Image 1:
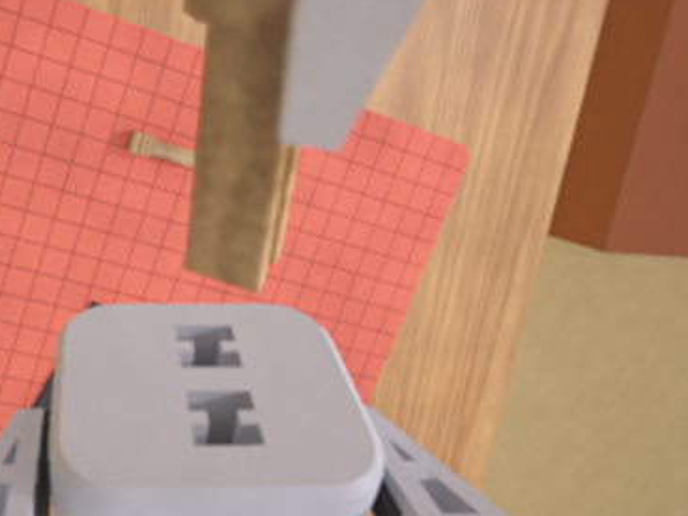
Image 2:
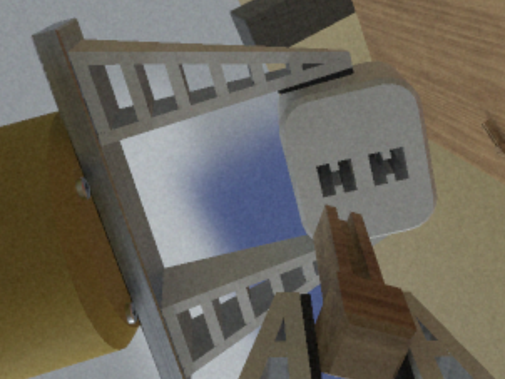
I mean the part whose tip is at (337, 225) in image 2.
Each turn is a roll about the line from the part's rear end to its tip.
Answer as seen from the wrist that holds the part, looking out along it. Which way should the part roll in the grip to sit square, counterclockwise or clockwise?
Counterclockwise
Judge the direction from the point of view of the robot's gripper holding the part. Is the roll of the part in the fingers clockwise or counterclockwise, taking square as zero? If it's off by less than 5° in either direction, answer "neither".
Clockwise
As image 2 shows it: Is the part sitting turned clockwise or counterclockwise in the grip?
Clockwise
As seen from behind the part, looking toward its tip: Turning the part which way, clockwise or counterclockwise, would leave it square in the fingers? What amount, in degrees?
Counterclockwise, 16°
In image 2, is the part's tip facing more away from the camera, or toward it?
Away
